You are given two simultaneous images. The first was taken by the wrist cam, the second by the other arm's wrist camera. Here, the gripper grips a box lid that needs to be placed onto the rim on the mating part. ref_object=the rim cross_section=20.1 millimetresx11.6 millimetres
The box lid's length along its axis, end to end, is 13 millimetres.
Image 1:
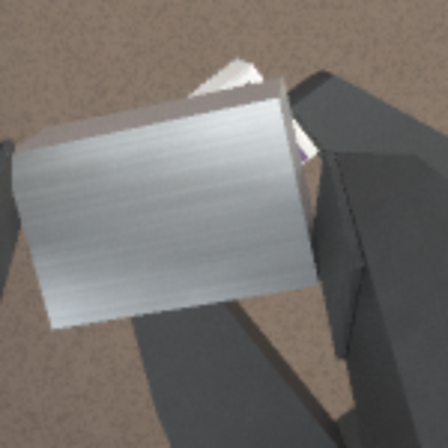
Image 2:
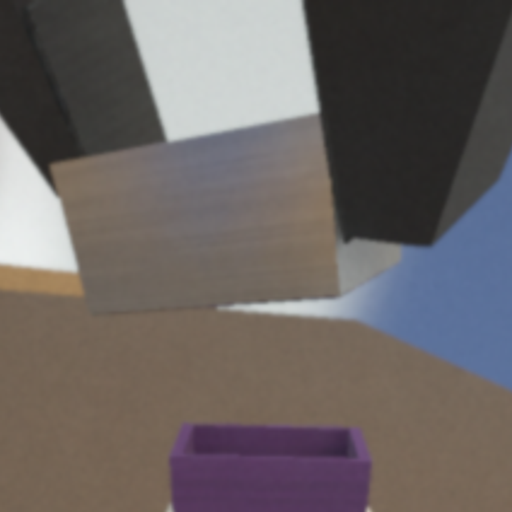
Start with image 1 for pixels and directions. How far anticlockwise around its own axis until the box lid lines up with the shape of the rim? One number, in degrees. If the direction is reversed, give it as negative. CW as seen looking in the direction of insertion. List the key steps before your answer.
Across its leading end, its midline runs from (65, 205) to (301, 158)
Matched to the rim, that would run from (89, 250) to (278, 110)
So it's rolled about 25° clockwise
So: 25

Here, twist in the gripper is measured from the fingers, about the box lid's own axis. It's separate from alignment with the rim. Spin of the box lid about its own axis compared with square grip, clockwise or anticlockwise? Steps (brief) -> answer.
Across its leading end, its midline runs from (65, 205) to (301, 158)
Square in the fingers, that would run from (61, 173) to (303, 191)
So it's rolled about 16° anticlockwise
So: Anticlockwise

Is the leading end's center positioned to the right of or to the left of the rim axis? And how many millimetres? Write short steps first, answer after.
Leading end at (180, 182), rim at (215, 170)
Gap along the axis ≈ 14.5 mm
Pushed straight on, it lands at (185, 165)
Its miss has a component of 30.6 px to the left
Scale that way ≈ 8.09 px/mm
Offset = 30.6 / 8.09 = 3.8 mm
So: 3.8 mm left

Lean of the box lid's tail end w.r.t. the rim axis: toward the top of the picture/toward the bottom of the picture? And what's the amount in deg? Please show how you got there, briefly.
Leading end at (180, 182)
10 mm back along its center line: (164, 210)
If it were straight, that would be at (175, 198)
The difference has a component of 12.5 px toward the bottom of the picture
At about 10.33 px/mm, that's 12.5 / 10.33 = 1.2 mm
Its tail end leans asin(1.2 / 10) = 7° that way, so its leading end points toward the top of the picture
So: 7° down

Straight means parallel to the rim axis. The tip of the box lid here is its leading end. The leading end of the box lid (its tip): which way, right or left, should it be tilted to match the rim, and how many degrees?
Left, 6°

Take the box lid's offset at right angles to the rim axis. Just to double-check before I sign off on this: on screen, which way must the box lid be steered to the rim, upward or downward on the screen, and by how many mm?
Downward, 0.6 mm

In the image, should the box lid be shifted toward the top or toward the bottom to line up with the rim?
Toward the bottom

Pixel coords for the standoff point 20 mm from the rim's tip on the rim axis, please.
(215, 197)

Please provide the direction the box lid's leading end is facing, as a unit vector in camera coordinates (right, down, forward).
[0.15, -0.23, 0.96]

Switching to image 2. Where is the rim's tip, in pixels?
(271, 440)

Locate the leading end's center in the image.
(248, 289)

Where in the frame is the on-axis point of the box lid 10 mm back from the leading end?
(231, 174)

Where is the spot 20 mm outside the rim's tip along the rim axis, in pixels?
(275, 230)

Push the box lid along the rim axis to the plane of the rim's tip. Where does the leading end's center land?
(247, 432)
